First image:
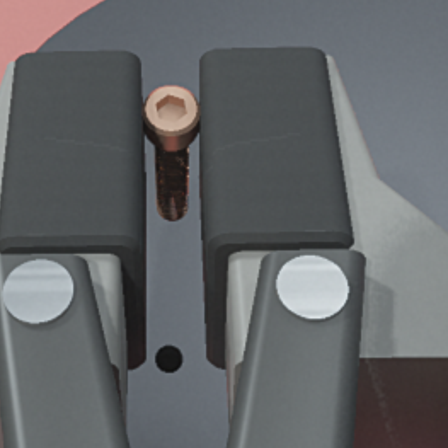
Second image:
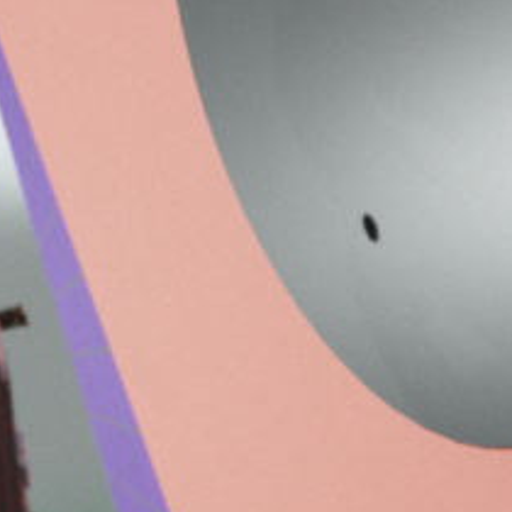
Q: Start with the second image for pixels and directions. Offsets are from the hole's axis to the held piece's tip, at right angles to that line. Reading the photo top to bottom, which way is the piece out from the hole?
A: Toward the top
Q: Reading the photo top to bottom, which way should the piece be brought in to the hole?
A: Toward the bottom
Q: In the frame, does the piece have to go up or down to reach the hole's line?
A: It has to go down in the frame.
